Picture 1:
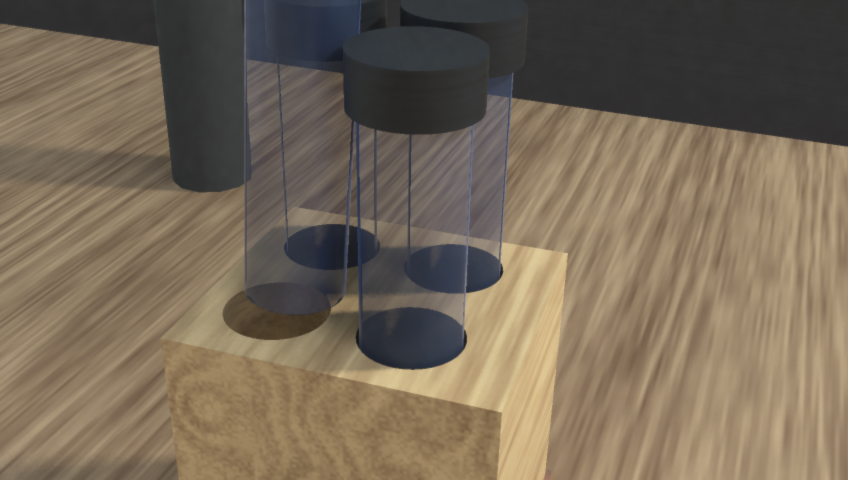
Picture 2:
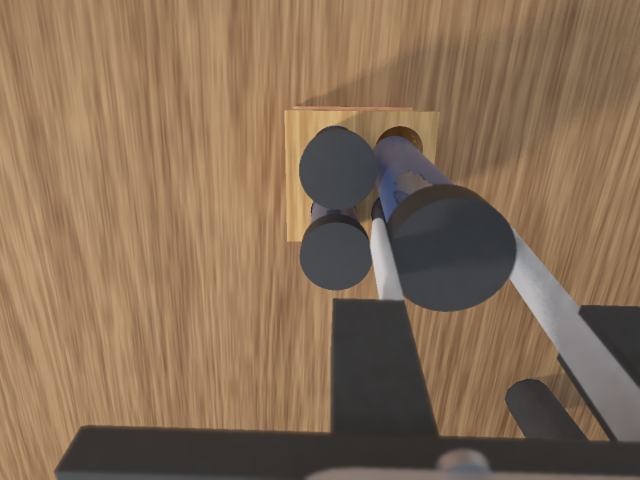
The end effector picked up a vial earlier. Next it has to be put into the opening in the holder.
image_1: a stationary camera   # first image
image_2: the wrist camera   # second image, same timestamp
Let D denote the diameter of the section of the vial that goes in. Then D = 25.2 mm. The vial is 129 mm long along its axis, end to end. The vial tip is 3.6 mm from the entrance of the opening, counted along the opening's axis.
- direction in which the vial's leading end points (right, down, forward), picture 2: [0.07, -0.38, 0.92]
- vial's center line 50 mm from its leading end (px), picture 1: (300, 101)
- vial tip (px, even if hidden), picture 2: (393, 159)

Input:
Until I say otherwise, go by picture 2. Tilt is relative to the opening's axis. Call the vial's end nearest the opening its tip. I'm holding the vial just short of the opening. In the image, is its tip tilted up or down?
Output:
Up
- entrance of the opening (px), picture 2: (398, 151)
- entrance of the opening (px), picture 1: (277, 309)
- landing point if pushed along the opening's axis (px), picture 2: (392, 158)
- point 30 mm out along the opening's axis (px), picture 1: (270, 202)

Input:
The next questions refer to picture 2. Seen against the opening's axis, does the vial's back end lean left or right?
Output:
left

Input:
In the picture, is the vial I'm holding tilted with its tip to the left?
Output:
No

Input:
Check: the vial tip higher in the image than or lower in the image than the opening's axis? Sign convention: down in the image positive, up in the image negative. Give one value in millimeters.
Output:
+4

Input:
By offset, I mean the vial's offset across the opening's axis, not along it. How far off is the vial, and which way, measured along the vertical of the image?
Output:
4 mm toward the bottom
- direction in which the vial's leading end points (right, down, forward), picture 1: [-0.08, 0.89, 0.45]
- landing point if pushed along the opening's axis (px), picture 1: (295, 304)
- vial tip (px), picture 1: (295, 292)

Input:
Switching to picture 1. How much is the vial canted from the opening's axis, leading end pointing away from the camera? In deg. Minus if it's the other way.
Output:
-1
